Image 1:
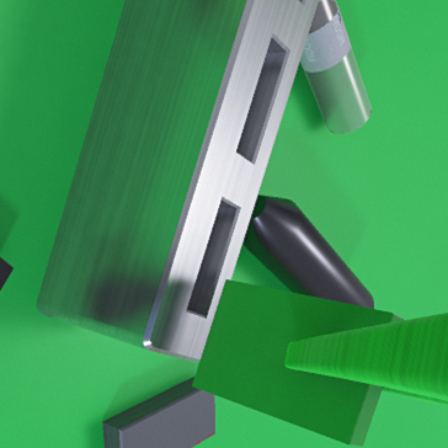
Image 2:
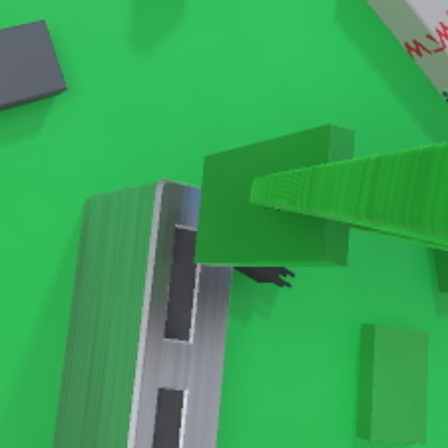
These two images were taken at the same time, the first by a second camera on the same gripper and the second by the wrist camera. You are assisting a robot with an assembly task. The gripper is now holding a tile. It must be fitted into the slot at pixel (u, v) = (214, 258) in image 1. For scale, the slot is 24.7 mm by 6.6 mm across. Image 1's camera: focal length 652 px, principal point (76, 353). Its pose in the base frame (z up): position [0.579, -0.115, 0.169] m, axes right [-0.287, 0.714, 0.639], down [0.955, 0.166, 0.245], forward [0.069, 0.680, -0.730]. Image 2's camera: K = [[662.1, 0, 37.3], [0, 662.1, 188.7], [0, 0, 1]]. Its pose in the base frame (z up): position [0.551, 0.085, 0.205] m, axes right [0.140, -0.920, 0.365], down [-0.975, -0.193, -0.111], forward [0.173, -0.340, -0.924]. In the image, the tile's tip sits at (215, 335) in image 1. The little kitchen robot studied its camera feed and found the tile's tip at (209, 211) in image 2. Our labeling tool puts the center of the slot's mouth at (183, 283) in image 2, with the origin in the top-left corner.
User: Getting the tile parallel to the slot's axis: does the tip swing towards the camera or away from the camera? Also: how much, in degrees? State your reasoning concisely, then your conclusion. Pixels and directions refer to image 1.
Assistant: If it were straight, the tile would be seen about 54° from end-on
It's seen about 53° from end-on
Its rear end leans 54 - 53 = 1° towards the camera, so its tip points away from the camera
=> 1° towards
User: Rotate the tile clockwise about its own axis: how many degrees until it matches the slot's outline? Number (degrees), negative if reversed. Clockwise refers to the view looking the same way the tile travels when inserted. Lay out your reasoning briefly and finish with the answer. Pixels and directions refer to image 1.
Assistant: Across its tip, its midline runs from (198, 387) to (232, 282)
Matched to the slot, that would run from (198, 387) to (232, 282)
So it's rolled about 0°
=> 0
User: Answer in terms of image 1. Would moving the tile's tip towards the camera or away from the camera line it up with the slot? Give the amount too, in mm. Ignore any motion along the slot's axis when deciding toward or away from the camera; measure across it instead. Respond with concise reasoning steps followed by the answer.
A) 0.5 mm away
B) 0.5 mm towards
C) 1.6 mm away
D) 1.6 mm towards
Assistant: Image 1: tip at (215, 335), slot at (214, 258)
Image 2: tip at (209, 211), slot at (183, 283)
Let g be the gap along the axis, d the offset away from image 1's camera, and s the offset downward in image 1
s ≈ 15.9 mm
In image 1 it looks 3.6 mm out along the axis: 0.79 g + 0.61 d - 0.04 s = 3.6
In image 2 it looks 5.3 mm out along the axis: 0.56 g - 0.83 d + 0.02 s = 5.3
Solving: g = 6.6 mm, d = -1.6 mm
=> C
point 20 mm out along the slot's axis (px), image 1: (294, 273)
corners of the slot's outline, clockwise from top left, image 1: (222, 199), (239, 209), (205, 315), (188, 309)
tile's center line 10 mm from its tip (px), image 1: (254, 346)
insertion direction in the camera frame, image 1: [-0.64, -0.24, 0.73]
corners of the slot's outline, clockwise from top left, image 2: (176, 226), (201, 231), (190, 341), (165, 338)
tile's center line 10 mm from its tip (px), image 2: (239, 207)
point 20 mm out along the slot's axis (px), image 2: (242, 286)
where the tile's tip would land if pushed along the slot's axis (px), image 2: (191, 213)
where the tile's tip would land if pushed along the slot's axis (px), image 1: (191, 328)
